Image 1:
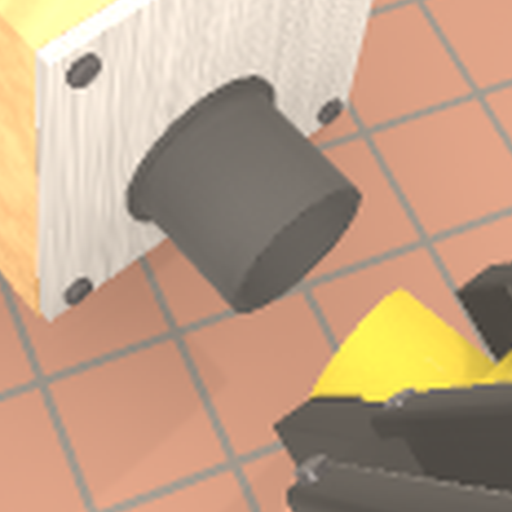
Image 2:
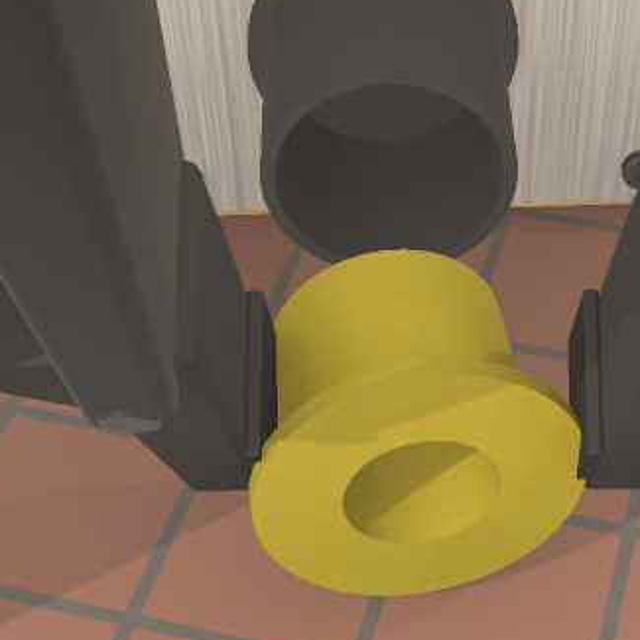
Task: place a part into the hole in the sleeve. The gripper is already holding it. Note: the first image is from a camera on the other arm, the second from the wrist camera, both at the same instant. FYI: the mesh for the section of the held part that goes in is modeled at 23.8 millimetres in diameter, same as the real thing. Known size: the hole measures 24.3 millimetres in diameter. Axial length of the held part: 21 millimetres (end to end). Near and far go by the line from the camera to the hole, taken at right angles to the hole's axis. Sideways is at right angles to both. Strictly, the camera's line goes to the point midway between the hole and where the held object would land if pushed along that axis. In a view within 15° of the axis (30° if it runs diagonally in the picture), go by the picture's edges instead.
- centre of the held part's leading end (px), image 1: [356, 349]
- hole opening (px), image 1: [297, 250]
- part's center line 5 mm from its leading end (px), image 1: [382, 370]
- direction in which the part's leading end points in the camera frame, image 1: [-0.73, -0.55, 0.41]
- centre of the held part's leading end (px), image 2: [386, 337]
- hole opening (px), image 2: [389, 179]
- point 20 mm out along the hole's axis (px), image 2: [395, 312]
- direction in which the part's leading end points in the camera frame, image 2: [-0.18, -0.75, 0.64]
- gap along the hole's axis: 15.9 mm
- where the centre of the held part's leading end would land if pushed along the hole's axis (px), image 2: [382, 233]
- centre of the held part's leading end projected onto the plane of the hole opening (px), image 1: [288, 276]
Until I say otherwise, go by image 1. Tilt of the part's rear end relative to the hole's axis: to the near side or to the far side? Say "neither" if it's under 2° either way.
far side
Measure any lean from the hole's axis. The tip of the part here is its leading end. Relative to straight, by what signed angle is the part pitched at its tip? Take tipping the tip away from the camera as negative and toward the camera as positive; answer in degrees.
+2.8°
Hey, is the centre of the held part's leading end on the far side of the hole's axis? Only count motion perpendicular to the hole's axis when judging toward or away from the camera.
yes
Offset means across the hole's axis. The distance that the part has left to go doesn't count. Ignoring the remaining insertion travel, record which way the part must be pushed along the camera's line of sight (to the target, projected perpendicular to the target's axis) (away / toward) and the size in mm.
Toward, 6.5 mm
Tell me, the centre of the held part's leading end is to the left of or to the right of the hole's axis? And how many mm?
3.9 mm left
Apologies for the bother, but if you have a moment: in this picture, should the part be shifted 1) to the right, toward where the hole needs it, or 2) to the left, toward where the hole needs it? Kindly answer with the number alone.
1
